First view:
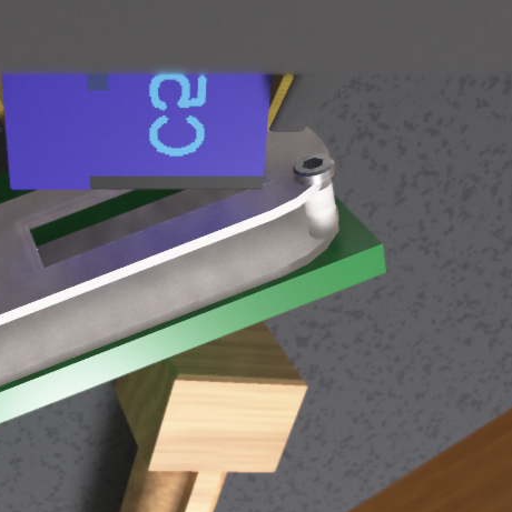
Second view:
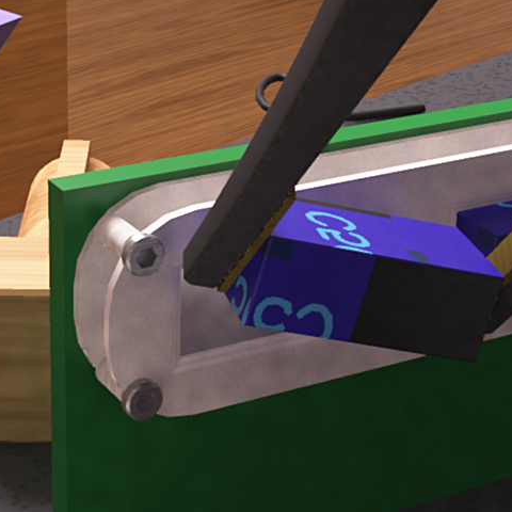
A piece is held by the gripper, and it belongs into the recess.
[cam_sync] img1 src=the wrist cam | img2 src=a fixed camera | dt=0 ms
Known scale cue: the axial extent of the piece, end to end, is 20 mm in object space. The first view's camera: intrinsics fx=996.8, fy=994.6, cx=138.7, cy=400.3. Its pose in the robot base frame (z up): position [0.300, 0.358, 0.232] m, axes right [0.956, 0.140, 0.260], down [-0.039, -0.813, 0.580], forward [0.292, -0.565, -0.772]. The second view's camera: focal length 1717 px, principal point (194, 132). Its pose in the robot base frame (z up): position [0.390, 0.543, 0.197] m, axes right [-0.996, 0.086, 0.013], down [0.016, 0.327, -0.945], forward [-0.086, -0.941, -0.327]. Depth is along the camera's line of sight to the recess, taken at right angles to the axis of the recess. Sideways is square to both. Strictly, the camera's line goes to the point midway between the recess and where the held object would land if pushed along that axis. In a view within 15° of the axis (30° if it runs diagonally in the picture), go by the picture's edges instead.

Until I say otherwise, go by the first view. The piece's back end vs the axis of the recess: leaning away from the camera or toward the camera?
away
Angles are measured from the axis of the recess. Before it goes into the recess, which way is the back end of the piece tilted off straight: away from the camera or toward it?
The back end is tilted 2.7° away from the camera.
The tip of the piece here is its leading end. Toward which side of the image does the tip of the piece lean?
Left
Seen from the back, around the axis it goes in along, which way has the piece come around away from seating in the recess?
Clockwise
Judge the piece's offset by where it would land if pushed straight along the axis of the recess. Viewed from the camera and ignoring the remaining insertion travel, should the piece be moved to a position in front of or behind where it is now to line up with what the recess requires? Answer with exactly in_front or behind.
behind
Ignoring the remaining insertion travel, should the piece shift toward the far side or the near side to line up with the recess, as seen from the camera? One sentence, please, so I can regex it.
It should shift toward the far side.
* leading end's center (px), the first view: (136, 171)
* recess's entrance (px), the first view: (140, 201)
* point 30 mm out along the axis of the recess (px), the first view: (89, 32)
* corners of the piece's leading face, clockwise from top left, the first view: (20, 153), (253, 153), (262, 190), (10, 190)
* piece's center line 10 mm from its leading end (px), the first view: (136, 107)
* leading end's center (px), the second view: (334, 247)
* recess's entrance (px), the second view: (287, 293)
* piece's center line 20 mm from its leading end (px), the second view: (376, 302)
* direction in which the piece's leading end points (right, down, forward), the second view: [-0.23, -0.33, 0.92]
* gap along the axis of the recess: 11.9 mm
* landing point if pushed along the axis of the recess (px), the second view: (294, 221)
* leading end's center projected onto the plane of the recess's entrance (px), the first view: (156, 235)
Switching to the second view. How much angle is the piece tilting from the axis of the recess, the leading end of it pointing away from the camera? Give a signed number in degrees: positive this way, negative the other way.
12.1
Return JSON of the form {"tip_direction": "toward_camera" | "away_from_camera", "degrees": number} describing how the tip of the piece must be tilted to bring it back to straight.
{"tip_direction": "toward_camera", "degrees": 12.1}
